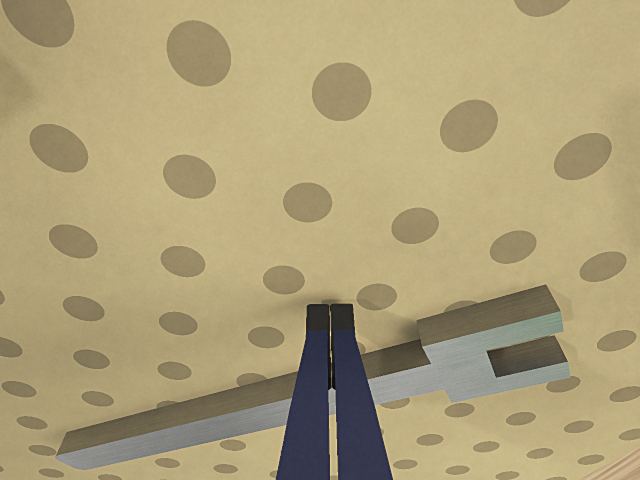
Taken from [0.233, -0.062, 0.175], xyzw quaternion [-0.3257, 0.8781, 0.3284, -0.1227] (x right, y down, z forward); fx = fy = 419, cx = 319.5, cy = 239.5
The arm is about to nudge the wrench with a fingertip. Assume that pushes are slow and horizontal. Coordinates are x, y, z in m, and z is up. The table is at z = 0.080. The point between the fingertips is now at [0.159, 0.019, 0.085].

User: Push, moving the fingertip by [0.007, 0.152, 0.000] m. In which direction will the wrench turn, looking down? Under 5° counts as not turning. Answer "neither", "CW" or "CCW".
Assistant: CCW

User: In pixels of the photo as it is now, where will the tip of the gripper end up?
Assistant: [119, 451]

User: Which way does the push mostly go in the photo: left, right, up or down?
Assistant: left
